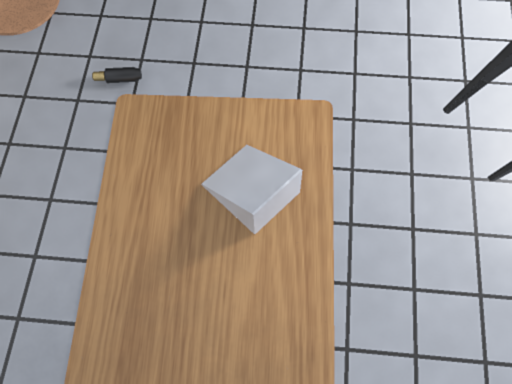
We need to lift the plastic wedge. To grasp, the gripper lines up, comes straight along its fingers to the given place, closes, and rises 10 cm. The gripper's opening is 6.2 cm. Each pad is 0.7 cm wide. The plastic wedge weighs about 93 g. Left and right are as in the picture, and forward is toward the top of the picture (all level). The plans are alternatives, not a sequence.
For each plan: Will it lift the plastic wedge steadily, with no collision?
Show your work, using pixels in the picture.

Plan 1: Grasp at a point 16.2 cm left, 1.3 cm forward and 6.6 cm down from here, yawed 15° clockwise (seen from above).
Open fingertips: (256, 141) and (265, 201)
Their height above the table: 2.9 cm
Way in: a finger hits the plastic wedge at (277, 193).
Answer: No.

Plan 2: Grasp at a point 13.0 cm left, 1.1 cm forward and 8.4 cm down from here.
Open fingertips: (282, 154) and (309, 209)
Their height above the table: 1.1 cm
Way in: clear.
The fingers overlap it by 0.6 cm from their tips.
They only catch its edge, so the first finger pushes it aside.
Answer: No.
